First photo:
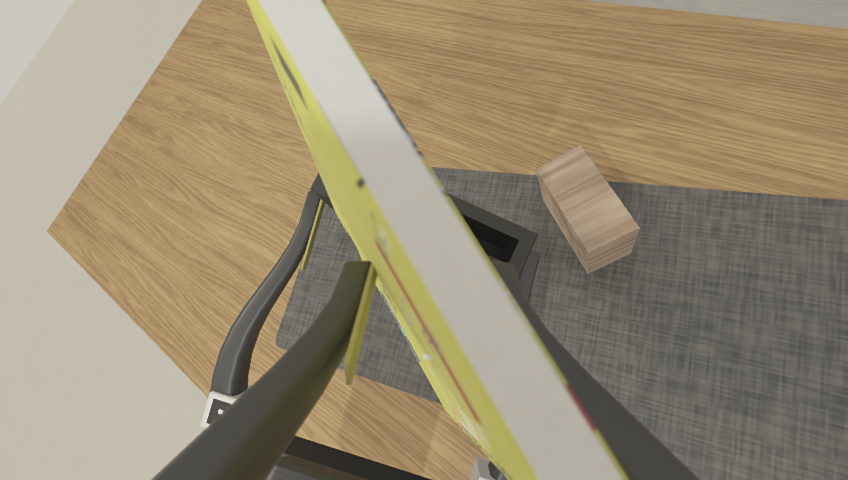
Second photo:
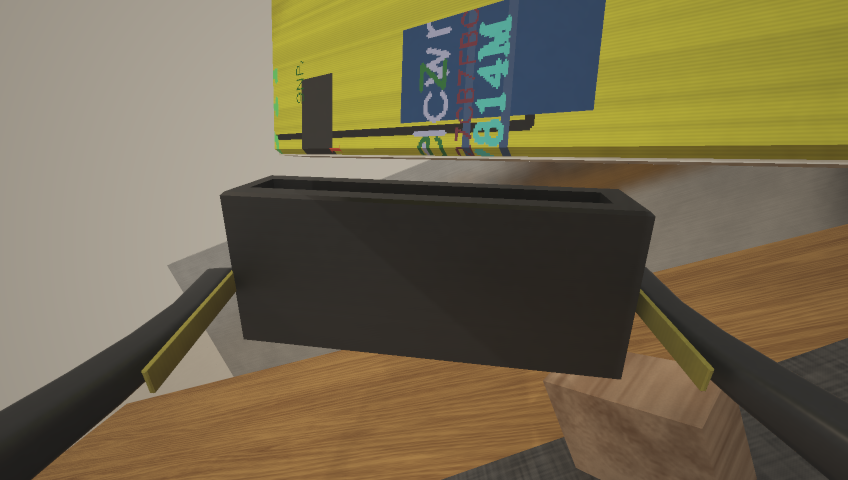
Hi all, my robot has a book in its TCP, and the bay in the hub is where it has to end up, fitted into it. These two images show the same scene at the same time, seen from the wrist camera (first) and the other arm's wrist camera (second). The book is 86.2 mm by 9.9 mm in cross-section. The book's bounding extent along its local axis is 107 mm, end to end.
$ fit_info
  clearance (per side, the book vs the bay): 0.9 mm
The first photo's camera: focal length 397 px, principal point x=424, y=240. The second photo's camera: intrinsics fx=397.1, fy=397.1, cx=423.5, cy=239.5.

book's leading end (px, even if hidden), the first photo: x=398, y=299
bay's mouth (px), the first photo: x=420, y=209
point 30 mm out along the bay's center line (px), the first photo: x=418, y=191
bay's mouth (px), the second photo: x=423, y=189
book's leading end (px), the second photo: x=442, y=158
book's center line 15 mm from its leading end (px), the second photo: x=447, y=51
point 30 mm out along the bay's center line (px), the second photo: x=424, y=60
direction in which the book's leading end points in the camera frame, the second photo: [-0.04, 0.98, 0.17]
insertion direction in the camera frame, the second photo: [-0.01, 0.94, 0.33]
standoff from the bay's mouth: 13.2 mm
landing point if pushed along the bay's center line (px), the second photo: x=440, y=242
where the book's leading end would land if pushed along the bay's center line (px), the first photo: x=401, y=299
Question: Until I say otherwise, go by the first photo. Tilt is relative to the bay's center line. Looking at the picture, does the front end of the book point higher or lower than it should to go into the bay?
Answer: lower
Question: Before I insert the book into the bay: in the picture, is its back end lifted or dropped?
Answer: Lifted
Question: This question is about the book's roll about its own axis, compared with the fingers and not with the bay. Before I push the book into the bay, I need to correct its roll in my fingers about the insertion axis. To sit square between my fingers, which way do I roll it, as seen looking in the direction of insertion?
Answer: Clockwise
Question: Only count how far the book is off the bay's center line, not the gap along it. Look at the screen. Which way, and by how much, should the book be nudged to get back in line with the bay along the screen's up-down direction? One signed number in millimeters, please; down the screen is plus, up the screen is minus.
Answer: -38.6 mm
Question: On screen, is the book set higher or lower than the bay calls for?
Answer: lower
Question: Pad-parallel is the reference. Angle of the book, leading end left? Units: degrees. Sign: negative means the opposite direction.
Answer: 4
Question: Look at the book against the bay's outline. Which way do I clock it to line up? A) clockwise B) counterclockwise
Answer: B
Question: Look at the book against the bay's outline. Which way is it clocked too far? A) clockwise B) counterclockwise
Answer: A
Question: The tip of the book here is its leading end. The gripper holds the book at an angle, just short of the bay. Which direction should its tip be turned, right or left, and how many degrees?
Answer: Right, 4 degrees
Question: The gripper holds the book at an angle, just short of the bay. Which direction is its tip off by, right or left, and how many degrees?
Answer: Left, 4 degrees
